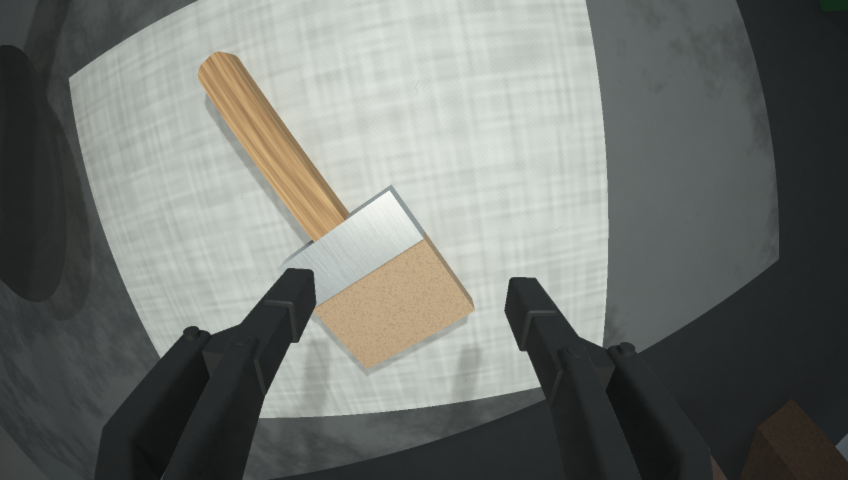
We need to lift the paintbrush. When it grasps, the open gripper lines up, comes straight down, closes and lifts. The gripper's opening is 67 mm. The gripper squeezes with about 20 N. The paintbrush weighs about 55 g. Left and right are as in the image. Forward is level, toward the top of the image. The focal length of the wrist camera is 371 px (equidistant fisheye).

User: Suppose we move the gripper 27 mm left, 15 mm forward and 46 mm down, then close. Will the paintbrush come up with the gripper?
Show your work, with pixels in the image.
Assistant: Open fingertips: [282, 212] and [427, 217]
Their height above the table: 7 mm
Way in: clear.
The fingers overlap it by 6 mm from their tips.
Width at the pads: 61 mm
Once gripped, the pads press on it about 20° from head-on.
Weight: about 55 g
Center of mass: [342, 240], 14 mm horizontally from the middle of where it's gripped
The pads can hold that.
Answer: Yes

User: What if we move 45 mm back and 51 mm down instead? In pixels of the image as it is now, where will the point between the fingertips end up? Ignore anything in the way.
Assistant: [413, 322]

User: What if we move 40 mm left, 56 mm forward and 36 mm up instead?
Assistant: [226, 140]
